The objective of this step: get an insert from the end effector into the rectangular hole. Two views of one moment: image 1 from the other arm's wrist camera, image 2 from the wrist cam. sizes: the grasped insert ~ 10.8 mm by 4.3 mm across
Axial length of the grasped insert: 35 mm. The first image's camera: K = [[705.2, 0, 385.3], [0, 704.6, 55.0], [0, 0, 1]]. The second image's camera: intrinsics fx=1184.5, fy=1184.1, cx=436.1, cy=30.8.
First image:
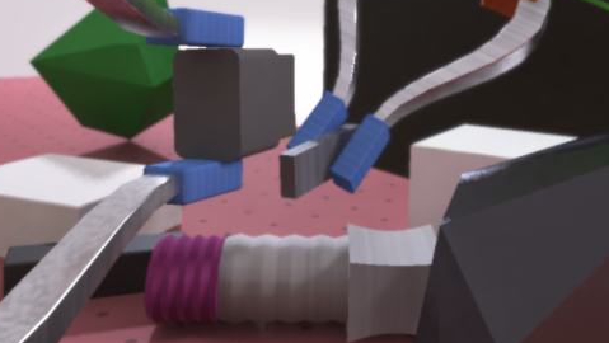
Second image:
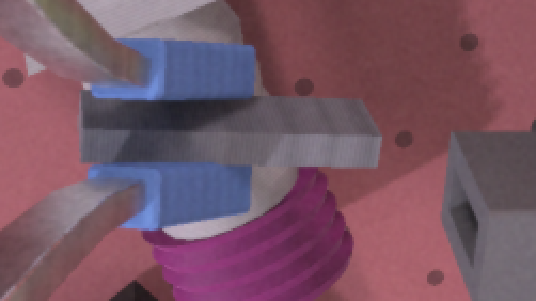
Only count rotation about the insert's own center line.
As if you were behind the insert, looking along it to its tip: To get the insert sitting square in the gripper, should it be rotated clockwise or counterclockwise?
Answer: Counterclockwise
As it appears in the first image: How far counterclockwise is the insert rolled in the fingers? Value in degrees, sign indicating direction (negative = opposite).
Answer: 23.1
